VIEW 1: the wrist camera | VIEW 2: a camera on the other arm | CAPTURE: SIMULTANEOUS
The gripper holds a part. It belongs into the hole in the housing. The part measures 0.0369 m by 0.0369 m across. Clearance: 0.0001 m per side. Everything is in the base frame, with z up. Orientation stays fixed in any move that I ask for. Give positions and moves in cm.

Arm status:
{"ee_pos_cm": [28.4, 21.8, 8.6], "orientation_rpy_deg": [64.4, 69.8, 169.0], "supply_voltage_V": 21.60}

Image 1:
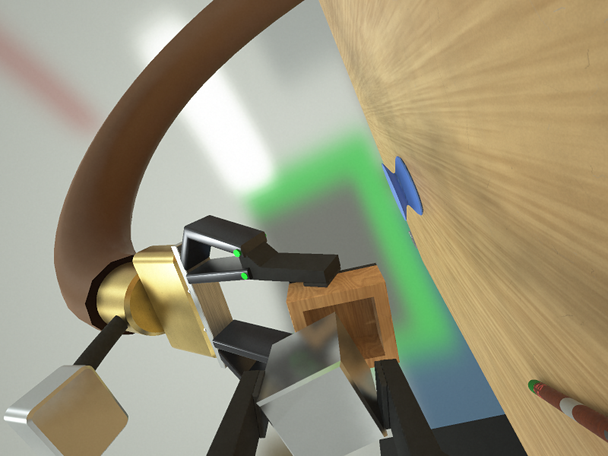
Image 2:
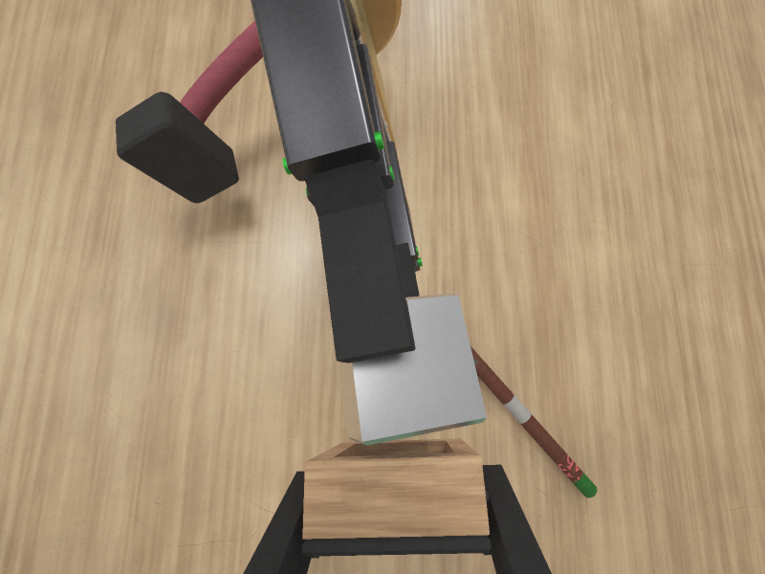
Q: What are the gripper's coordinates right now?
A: [28.4, 21.8, 8.6]
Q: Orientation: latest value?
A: [64.4, 69.8, 169.0]
